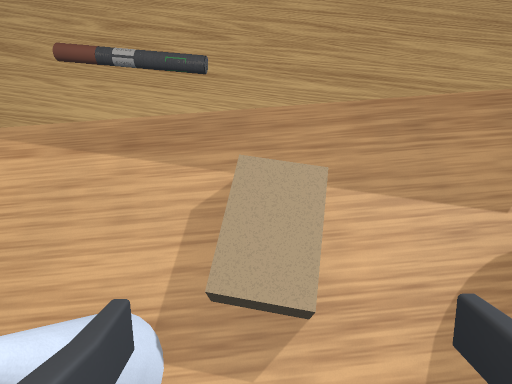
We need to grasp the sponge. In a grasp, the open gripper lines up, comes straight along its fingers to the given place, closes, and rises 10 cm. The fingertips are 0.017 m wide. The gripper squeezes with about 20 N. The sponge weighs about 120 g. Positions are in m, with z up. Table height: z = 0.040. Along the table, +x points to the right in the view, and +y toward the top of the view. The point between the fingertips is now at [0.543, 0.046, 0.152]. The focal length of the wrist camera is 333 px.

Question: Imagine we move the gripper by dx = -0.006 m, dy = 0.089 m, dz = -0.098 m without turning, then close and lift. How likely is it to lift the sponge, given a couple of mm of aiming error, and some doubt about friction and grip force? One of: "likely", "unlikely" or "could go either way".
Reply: likely
